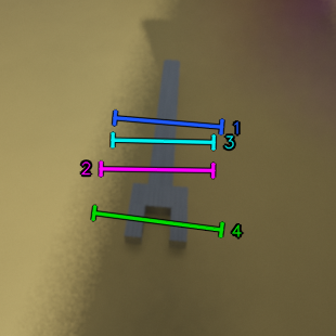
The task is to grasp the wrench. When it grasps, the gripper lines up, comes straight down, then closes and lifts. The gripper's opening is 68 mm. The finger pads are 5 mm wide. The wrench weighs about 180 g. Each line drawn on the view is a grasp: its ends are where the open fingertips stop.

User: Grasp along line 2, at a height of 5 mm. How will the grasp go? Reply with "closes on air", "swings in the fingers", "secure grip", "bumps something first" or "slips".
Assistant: secure grip
